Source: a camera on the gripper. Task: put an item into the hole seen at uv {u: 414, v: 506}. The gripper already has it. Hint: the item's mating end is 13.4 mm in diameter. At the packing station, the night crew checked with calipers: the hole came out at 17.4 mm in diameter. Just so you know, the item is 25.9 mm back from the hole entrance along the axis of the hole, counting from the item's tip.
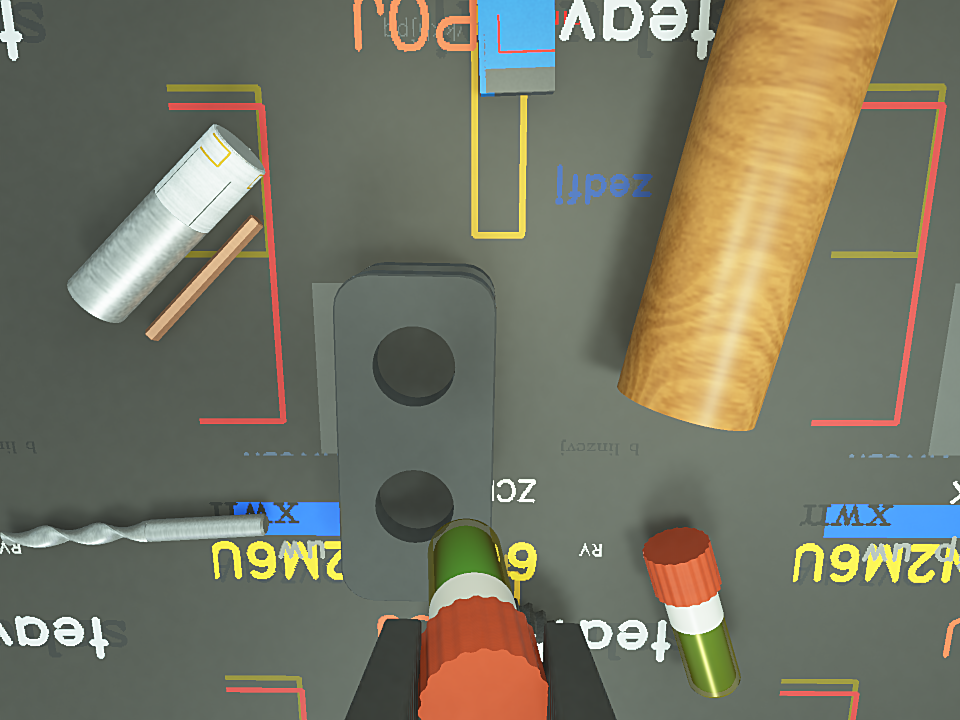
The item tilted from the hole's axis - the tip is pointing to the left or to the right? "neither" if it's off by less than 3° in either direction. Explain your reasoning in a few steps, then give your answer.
Tip at [464, 550]
30 mm back along its center line: [477, 652]
If it were straight, that would be at [457, 656]
The difference has a component of 19.2 px to the right
At about 7.08 px/mm, that's 19.2 / 7.08 = 2.7 mm
Its back end leans asin(2.7 / 30) = 5° that way, so its tip points to the left
So: left
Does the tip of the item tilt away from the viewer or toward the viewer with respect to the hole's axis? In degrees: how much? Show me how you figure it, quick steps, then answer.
If it were straight, the item would be seen about 29° from end-on
It's seen about 28° from end-on
Its back end leans 29 - 28 = 1° toward the viewer, so its tip points away from the viewer
So: 1° away
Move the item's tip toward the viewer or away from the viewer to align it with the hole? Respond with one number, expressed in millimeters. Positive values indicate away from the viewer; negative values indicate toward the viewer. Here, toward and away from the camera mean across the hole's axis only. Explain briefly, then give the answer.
Tip at [464, 550], hole at [414, 506]
Gap along the axis ≈ 25.9 mm
Pushed straight in, it lands at [468, 491]
Its miss has a component of 23.2 px toward the viewer
Scale that way ≈ 4.2 px/mm
Offset = 23.2 / 4.2 = 5.5 mm
So: 5.5
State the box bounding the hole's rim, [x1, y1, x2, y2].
[375, 470, 453, 542]
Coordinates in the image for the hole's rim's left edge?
[375, 501]
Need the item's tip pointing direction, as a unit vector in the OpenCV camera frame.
[-0.09, -0.21, 0.97]
